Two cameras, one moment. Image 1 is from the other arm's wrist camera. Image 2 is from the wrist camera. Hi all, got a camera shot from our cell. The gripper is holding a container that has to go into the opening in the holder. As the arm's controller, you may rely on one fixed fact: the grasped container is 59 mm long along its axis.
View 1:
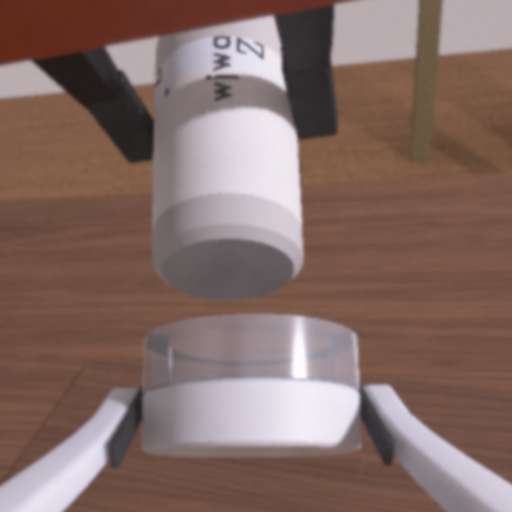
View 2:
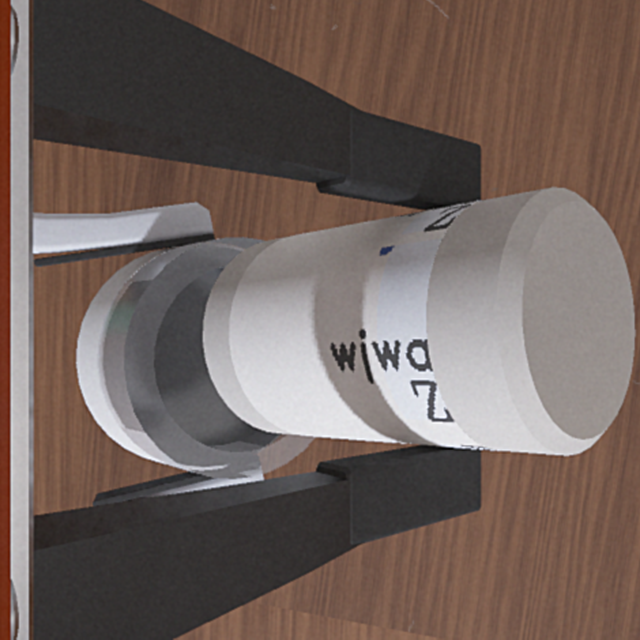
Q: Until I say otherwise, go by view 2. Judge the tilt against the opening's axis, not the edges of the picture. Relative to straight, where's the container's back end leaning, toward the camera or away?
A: It's leaning away from the camera.
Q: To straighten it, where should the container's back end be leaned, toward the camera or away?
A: It should be leaned toward the camera.
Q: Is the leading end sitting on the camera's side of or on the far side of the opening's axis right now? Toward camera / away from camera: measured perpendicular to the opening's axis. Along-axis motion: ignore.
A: camera's side
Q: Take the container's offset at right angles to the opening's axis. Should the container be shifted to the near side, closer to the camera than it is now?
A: No
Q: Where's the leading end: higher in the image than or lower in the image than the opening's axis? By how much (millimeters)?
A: 4.1 mm higher
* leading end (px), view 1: (228, 272)
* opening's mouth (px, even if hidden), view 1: (250, 344)
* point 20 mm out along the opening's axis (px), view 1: (249, 258)
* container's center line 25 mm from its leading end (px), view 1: (226, 175)
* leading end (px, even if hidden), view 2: (281, 336)
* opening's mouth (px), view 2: (248, 357)
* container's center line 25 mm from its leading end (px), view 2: (385, 330)
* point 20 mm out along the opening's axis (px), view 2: (307, 360)
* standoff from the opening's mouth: 16.0 mm
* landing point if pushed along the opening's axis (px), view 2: (236, 335)
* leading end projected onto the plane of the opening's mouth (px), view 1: (228, 342)
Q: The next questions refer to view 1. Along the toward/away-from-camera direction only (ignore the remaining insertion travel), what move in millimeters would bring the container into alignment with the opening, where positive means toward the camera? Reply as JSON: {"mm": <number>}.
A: {"mm": -1.4}
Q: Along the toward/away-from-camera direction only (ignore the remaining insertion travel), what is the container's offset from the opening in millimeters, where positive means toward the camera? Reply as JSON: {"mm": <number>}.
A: {"mm": 1.4}
